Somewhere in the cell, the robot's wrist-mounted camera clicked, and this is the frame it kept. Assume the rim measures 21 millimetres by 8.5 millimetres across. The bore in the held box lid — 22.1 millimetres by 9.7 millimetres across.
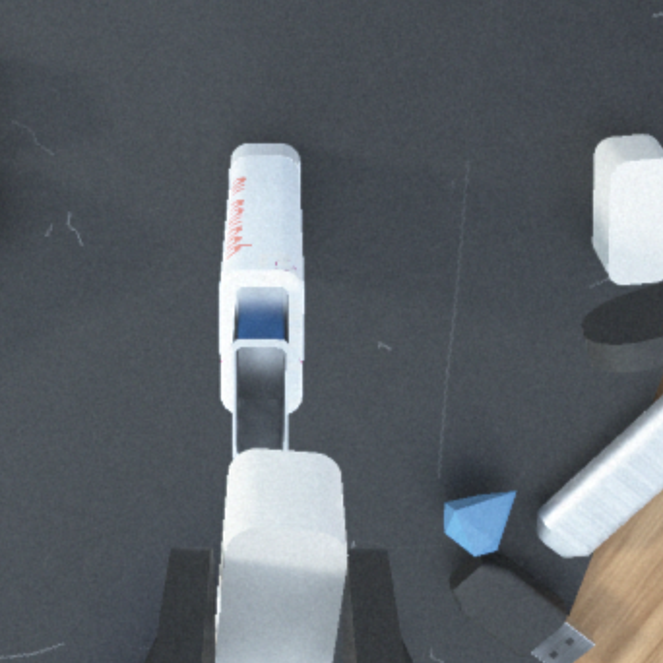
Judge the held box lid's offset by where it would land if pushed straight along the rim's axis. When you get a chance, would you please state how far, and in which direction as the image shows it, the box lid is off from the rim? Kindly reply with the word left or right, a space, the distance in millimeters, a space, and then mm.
right 3 mm
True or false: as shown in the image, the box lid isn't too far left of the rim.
True
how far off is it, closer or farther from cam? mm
closer, 7 mm
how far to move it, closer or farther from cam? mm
farther, 7 mm
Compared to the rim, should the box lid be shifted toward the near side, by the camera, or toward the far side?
Toward the far side, 7 mm.
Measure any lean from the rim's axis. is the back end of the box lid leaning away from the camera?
yes
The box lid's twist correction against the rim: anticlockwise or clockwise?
The twist correction is anticlockwise.
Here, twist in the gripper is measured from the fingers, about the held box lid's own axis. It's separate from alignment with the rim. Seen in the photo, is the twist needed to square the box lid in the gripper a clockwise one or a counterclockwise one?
It's a counterclockwise twist.
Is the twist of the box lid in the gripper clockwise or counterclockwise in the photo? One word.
clockwise
